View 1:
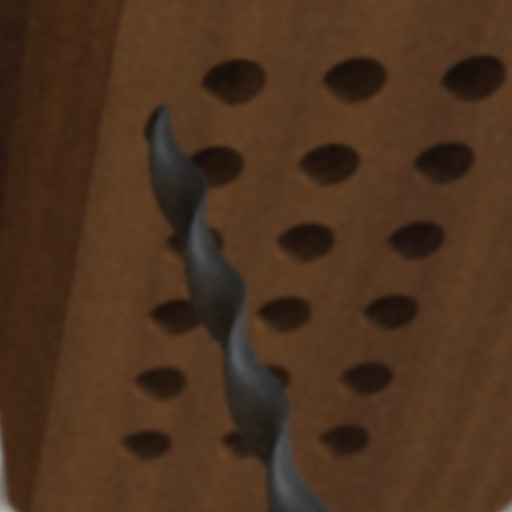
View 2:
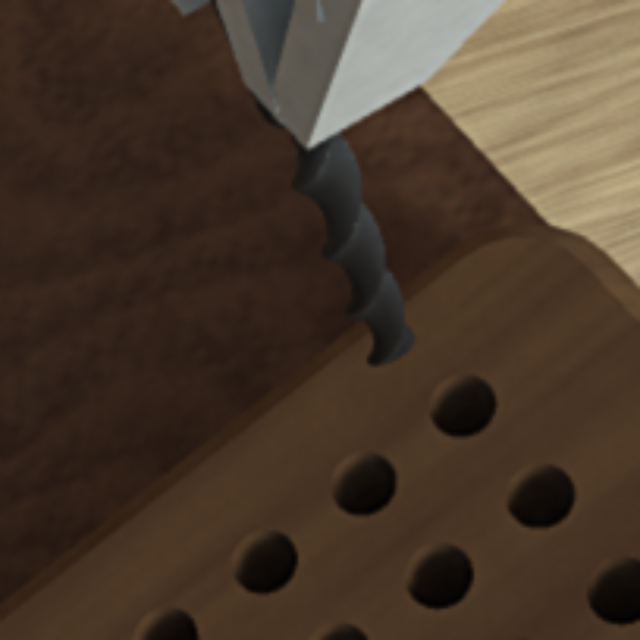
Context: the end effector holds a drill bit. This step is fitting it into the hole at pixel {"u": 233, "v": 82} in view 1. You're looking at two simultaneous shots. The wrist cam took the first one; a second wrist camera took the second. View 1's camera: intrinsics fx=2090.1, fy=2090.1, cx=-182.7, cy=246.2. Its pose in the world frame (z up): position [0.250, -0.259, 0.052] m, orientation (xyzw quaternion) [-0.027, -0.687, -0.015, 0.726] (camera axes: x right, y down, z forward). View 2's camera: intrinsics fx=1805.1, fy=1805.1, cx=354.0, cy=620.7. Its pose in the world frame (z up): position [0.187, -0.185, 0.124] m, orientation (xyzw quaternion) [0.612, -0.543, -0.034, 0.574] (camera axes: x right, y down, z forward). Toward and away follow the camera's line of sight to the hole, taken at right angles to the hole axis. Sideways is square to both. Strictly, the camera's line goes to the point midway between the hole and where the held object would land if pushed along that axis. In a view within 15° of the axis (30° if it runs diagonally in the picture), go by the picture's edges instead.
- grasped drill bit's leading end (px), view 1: (157,122)
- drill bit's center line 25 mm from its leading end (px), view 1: (281,466)
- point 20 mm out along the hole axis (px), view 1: (302,346)
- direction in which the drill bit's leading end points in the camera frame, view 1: [-0.15, -0.74, 0.66]
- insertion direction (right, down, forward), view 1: [-0.05, -0.75, 0.66]
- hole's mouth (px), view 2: (462,406)
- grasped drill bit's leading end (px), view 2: (391,349)
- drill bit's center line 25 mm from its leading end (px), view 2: (316,156)
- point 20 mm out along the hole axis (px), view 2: (398,245)
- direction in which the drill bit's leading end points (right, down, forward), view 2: [0.15, 0.19, 0.97]
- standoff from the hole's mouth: 0.2 cm
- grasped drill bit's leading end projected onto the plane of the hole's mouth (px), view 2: (397,363)
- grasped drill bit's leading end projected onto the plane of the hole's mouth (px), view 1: (152,99)
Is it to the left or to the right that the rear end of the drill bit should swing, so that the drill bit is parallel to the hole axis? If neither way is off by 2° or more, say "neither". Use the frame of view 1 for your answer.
left
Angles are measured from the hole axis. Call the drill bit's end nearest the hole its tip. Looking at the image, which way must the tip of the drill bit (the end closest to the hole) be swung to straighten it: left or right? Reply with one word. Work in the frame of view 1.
right
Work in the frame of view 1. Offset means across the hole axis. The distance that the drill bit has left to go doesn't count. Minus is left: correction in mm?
5 mm
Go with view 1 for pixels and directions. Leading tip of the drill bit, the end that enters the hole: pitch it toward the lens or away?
Away
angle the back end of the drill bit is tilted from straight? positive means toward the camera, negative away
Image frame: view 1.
-2°
